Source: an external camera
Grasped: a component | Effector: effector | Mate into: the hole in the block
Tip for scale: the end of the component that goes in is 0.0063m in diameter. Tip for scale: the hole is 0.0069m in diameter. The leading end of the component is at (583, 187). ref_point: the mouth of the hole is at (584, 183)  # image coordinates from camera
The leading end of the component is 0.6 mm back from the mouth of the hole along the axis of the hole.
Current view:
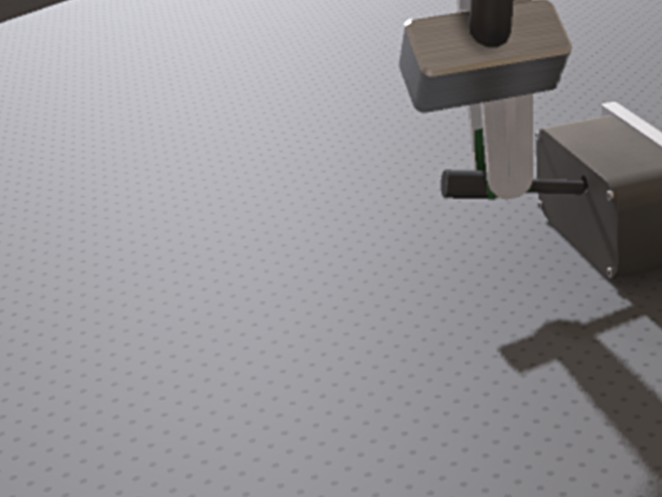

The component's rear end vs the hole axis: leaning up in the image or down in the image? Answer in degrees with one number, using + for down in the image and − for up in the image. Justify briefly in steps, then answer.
Leading end at (583, 187)
50 mm back along its center line: (478, 184)
If it were straight, that would be at (481, 209)
The difference has a component of 24.9 px up in the image
At about 2.27 px/mm, that's 24.9 / 2.27 = 11.0 mm
Its rear end leans asin(11.0 / 50) = 13° that way, so its leading end points down in the image
Answer: -13

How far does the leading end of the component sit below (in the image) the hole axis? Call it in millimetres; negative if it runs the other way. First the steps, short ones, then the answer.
Leading end at (583, 187), hole at (584, 183)
Gap along the axis ≈ 0.6 mm
Pushed straight in, it lands at (584, 187)
Its miss has a component of 4.4 px down in the image
Scale that way ≈ 2.2 px/mm
Offset = 4.4 / 2.2 = 2.0 mm
Answer: +2.0
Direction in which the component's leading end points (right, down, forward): [0.95, 0.02, 0.32]
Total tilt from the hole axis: 13 degrees
